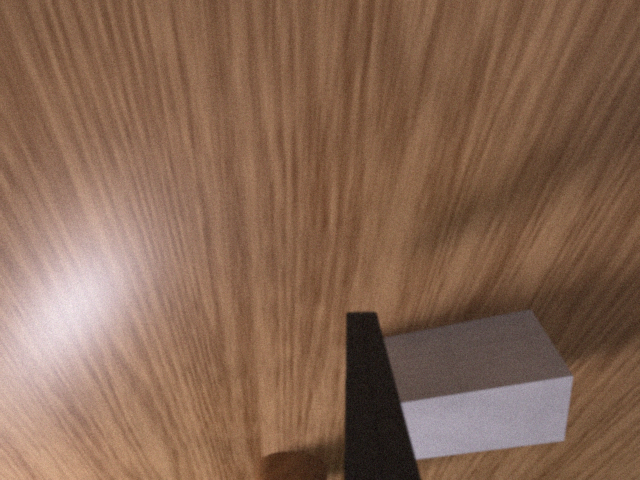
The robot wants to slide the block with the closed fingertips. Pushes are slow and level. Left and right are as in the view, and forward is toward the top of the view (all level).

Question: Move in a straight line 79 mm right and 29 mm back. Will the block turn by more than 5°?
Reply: Yes.

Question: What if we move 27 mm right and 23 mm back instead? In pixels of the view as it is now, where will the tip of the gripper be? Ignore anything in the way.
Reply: (417, 353)

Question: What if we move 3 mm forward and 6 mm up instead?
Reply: (362, 322)

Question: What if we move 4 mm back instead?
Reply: (360, 323)

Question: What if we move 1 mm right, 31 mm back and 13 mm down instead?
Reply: (355, 340)

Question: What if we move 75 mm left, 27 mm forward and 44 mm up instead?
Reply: (97, 367)
